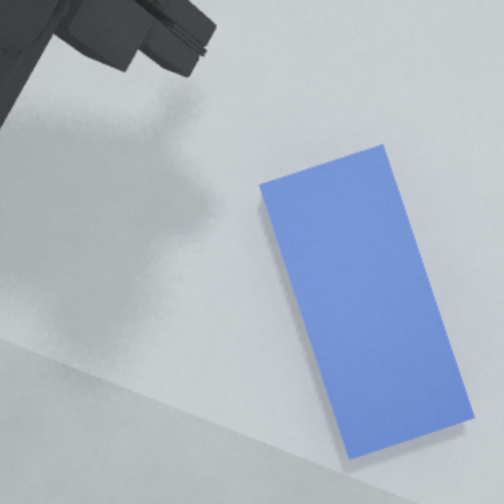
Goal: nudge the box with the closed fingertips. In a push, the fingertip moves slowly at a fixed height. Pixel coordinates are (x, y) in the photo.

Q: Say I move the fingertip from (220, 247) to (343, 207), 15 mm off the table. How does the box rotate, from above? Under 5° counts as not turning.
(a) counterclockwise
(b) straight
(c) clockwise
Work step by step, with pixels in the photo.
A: In the photo, it goes mostly right.
The center of mass is at (364, 300).
The push's line passes above the center of mass.
Pushing right, above the center of mass, turns it clockwise.
Answer: c
